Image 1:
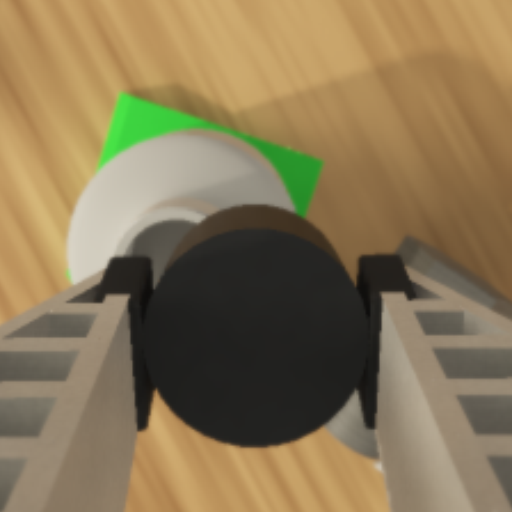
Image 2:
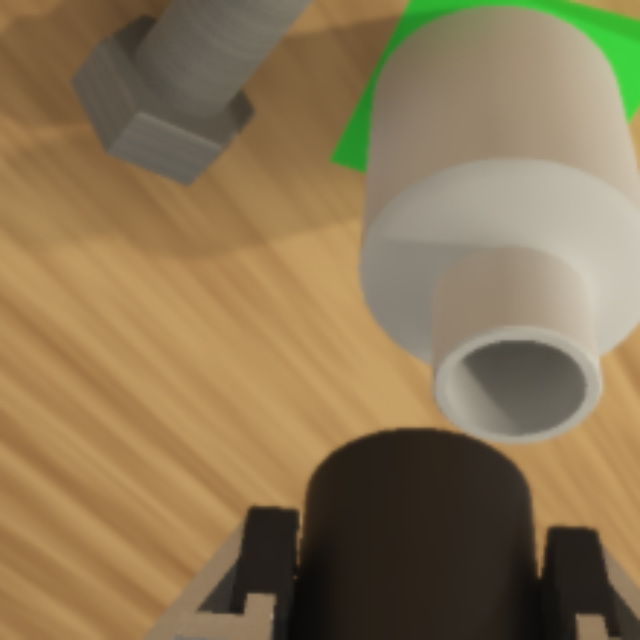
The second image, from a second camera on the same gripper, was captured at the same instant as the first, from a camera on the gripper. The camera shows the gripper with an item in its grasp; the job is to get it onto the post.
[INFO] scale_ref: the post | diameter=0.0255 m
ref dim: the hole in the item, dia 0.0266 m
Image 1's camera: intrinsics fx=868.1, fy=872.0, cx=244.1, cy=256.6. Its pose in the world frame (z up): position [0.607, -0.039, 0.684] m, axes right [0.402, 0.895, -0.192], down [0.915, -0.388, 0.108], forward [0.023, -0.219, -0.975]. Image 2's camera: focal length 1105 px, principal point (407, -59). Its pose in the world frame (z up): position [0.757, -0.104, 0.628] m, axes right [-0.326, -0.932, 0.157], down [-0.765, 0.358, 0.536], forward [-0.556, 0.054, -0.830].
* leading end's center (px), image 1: (254, 295)
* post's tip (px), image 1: (176, 275)
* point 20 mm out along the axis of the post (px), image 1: (166, 298)
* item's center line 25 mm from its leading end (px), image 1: (255, 337)
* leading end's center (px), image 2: (418, 502)
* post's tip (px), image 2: (516, 389)
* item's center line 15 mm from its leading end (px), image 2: (416, 615)
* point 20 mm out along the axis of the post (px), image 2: (526, 513)
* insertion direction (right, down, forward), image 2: [0.02, -0.48, 0.88]
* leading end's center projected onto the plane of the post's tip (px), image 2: (420, 382)
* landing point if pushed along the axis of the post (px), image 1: (253, 273)
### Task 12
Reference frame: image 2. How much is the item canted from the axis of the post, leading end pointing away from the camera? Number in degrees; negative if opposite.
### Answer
0
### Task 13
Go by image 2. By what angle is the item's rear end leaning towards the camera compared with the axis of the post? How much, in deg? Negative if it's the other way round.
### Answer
0
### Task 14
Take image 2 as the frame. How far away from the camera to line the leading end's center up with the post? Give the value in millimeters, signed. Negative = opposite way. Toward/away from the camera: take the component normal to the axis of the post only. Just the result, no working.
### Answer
1.6
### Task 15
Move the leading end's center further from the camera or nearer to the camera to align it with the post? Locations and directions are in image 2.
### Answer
further
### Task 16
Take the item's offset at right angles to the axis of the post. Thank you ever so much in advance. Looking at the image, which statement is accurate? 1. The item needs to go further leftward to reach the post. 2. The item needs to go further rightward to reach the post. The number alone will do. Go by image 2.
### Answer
2
